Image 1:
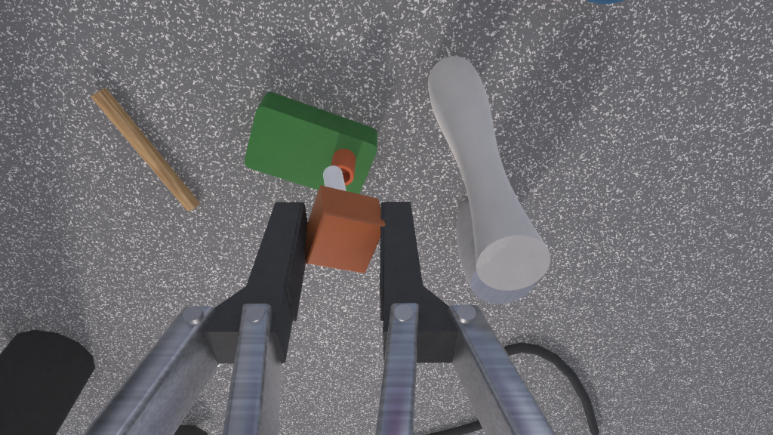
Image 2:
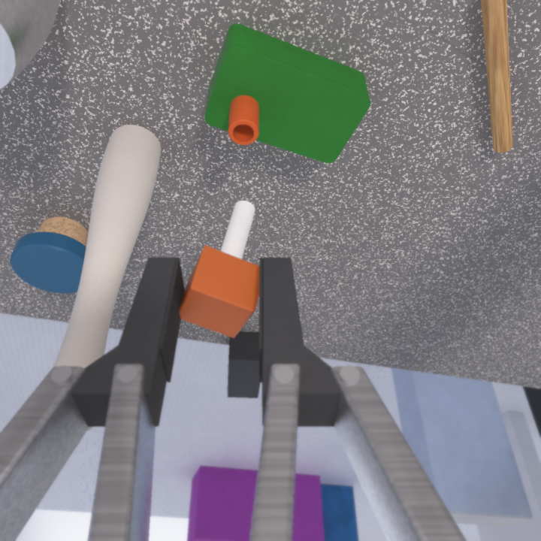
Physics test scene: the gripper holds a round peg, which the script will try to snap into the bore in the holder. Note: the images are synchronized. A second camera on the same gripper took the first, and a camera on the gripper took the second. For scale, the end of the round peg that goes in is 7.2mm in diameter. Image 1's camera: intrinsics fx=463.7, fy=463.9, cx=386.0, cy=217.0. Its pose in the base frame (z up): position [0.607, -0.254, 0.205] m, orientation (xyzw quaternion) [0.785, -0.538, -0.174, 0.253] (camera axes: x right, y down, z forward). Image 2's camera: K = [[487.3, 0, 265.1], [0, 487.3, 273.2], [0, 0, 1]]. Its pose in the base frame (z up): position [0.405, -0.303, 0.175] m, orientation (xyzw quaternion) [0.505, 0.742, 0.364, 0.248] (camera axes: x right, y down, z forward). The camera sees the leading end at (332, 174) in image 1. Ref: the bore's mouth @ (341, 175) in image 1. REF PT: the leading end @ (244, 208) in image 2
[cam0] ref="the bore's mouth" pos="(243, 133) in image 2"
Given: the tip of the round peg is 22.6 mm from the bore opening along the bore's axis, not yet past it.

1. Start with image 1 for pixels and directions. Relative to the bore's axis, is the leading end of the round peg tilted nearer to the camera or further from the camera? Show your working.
Leading end at (332, 174)
30 mm back along its center line: (340, 219)
If it were straight, that would be at (323, 221)
The difference has a component of 4.2 px nearer to the camera
At about 2.5 px/mm, that's 4.2 / 2.5 = 1.7 mm
Its rear end leans asin(1.7 / 30) = 3° that way, so its leading end points further from the camera
Answer: Further
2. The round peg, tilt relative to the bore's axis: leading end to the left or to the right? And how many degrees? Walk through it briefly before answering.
Leading end at (332, 174)
30 mm back along its center line: (340, 219)
If it were straight, that would be at (323, 221)
The difference has a component of 16.4 px to the right
At about 3.13 px/mm, that's 16.4 / 3.13 = 5.2 mm
Its rear end leans asin(5.2 / 30) = 10° that way, so its leading end points to the left
Answer: 10 degrees left
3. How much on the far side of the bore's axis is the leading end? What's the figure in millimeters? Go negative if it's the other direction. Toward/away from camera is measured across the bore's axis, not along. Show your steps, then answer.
Image 1: leading end at (332, 174), bore at (341, 175)
Image 2: leading end at (244, 208), bore at (243, 133)
Let g be the gap along the axis, d the offset away from image 1's camera, and s the offset to the right in image 1
s ≈ -3.6 mm
In image 1 it looks -0.1 mm out along the axis: 0.52 g + 0.86 d + 0.01 s = -0.1
In image 2 it looks 24.7 mm out along the axis: 0.59 g - 0.8 d - 0.11 s = 24.7
Solving: g = 22.6 mm, d = -13.7 mm
Answer: -13.7
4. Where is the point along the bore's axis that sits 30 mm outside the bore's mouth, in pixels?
(335, 216)
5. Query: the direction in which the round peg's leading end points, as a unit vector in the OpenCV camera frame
[-0.18, -0.56, 0.81]
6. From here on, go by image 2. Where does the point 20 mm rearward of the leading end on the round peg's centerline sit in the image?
(231, 252)
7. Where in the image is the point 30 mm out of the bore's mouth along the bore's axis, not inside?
(240, 192)
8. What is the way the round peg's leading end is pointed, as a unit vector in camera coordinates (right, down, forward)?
[0.18, -0.79, 0.59]
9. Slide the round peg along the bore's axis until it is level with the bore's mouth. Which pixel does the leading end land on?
(246, 165)
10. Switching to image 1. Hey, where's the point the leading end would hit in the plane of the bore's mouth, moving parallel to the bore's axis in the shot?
(337, 146)
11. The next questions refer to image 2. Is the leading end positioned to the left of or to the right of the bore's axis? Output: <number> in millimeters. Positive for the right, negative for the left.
1.5
